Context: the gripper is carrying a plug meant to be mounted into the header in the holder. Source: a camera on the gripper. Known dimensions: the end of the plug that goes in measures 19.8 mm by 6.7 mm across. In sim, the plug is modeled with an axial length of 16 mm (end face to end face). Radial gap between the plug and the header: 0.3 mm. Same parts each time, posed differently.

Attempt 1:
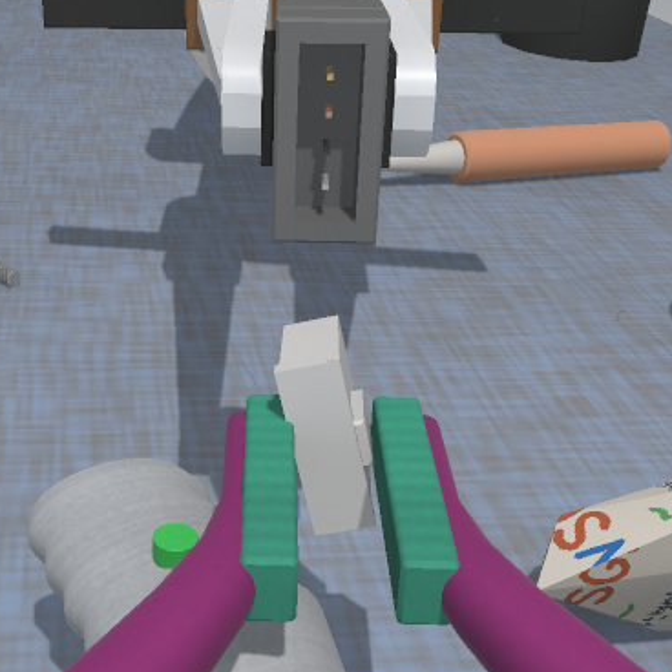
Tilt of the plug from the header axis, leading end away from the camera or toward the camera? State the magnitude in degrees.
2 degrees away

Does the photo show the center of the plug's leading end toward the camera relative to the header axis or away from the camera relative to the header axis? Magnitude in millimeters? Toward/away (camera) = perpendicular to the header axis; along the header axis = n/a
31.1 mm away

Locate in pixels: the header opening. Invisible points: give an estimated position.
[328, 136]

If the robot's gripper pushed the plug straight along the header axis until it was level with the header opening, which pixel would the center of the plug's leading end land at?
[326, 383]

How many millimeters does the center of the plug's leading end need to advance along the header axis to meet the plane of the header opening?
Can't tell exactly from nearly end-on: probably 0 to 10 mm. A side view would help.

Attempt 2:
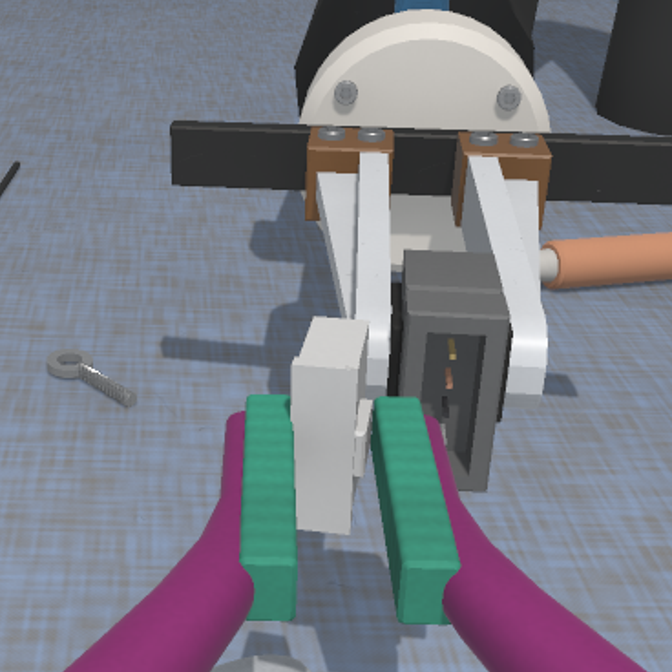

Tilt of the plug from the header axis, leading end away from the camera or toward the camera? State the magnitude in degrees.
1 degree away

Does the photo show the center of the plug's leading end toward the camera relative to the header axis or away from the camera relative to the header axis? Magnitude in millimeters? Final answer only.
4.5 mm toward

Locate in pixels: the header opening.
[448, 406]

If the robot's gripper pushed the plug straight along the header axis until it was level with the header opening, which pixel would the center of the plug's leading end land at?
[339, 377]

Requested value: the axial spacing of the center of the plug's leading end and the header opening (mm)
3.5
